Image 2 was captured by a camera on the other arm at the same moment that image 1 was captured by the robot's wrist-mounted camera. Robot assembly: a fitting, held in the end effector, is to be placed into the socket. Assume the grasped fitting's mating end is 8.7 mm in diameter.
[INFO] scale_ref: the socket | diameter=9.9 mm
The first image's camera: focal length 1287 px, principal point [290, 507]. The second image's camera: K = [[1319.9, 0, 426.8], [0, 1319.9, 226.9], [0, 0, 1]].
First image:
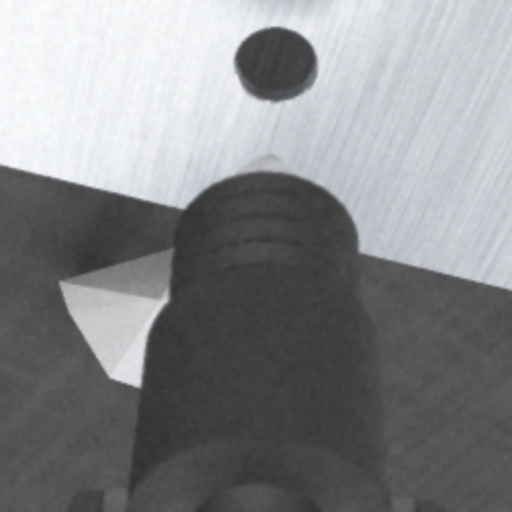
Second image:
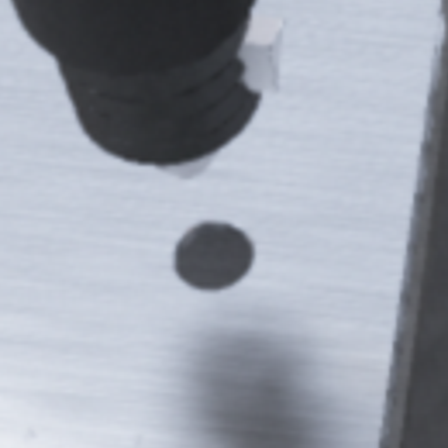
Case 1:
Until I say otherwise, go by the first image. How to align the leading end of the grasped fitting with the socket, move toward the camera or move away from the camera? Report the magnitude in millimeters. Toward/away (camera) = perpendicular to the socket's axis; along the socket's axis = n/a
0.0 mm
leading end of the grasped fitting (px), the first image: [268, 172]
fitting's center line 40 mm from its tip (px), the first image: [261, 438]
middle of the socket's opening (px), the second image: [213, 254]
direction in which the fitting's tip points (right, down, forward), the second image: [-0.01, 0.51, 0.86]
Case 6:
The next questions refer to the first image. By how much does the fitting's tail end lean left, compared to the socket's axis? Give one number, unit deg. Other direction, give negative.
0
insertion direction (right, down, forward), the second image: [-0.01, 0.52, 0.86]
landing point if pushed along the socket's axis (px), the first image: [271, 66]
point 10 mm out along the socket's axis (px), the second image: [202, 212]
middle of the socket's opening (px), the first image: [275, 66]
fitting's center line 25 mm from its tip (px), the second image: [147, 11]
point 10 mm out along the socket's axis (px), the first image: [275, 113]
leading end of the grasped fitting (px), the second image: [187, 161]
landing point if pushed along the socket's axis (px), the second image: [213, 258]
